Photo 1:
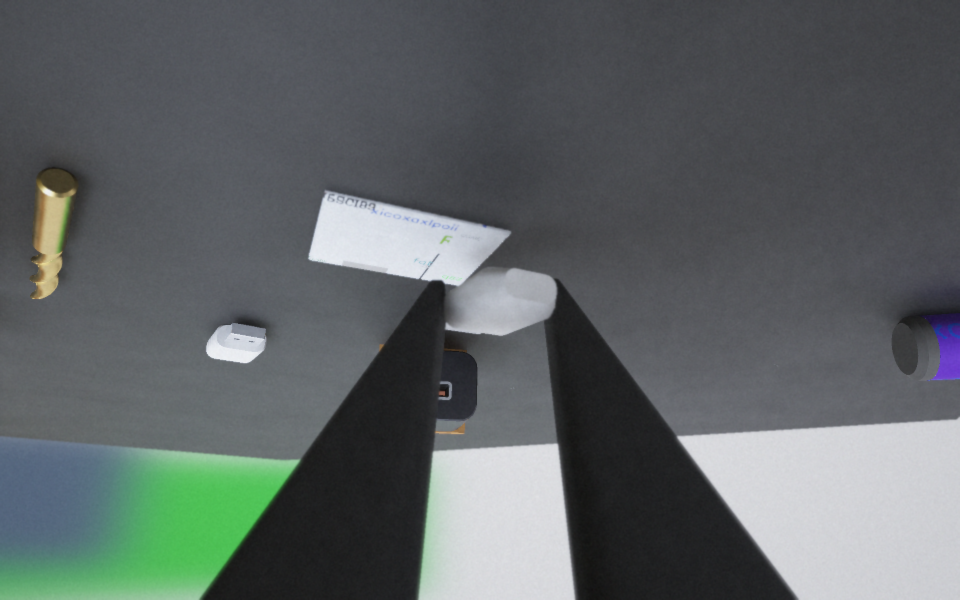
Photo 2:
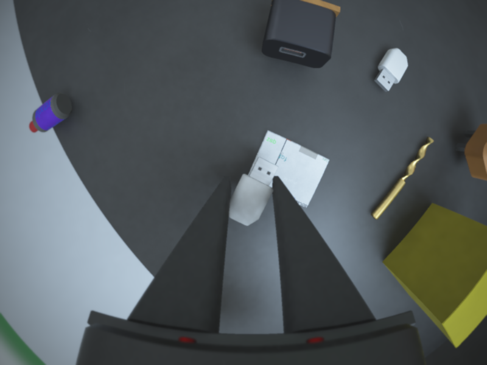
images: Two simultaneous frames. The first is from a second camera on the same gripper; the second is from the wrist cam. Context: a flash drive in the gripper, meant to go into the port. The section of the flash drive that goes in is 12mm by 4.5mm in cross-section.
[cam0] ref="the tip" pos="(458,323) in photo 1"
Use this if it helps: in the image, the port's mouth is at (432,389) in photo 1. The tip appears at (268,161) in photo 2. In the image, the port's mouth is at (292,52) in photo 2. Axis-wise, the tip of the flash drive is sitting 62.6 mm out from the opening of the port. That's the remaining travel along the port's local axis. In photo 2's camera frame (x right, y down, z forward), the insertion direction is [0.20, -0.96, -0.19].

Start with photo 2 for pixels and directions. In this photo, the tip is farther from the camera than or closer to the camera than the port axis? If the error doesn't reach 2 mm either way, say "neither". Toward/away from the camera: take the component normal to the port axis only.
farther

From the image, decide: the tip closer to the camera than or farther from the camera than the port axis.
farther

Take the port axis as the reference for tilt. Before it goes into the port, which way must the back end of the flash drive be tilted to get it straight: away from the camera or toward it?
The back end must be tilted 7° away from the camera.

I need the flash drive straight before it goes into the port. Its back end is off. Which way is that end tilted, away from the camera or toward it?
Toward the camera.

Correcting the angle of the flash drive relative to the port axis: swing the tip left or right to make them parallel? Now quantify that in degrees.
left, 14°
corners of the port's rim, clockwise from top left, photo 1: (415,382), (449,384), (448,397), (415,395)
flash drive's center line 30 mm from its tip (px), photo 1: (514,294)
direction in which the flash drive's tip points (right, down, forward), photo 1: [-0.43, 0.23, 0.88]
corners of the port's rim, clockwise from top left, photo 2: (281,47), (304,53), (302,56), (280,51)
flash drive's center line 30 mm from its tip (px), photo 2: (244,210)
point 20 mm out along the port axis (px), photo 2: (286,84)
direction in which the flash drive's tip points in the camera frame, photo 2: [0.45, -0.89, -0.09]
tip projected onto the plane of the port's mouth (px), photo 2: (290,55)
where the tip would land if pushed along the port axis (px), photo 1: (433,376)

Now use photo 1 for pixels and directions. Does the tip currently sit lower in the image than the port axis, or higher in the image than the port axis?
higher

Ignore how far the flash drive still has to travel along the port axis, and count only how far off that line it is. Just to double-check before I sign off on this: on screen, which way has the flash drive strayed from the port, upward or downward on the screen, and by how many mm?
Upward, 4.9 mm
